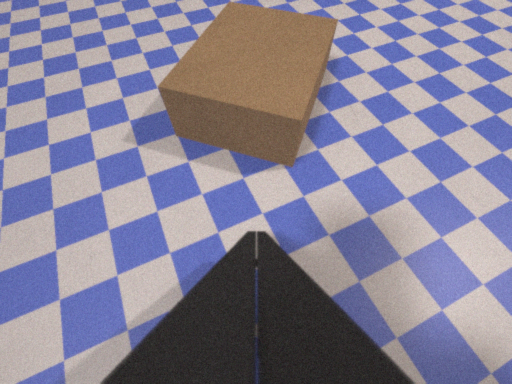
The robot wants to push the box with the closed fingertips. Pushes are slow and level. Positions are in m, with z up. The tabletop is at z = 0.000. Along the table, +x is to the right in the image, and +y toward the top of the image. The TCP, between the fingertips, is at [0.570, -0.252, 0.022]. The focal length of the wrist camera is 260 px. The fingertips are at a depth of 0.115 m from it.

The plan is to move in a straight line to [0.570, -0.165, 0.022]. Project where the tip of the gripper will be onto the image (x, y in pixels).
[255, 109]

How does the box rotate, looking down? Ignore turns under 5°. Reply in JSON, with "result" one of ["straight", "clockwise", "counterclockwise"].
{"result": "straight"}

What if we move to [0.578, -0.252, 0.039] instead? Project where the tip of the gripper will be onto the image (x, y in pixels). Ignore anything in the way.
[275, 228]

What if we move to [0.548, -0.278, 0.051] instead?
[182, 295]

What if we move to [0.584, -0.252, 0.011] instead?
[286, 251]
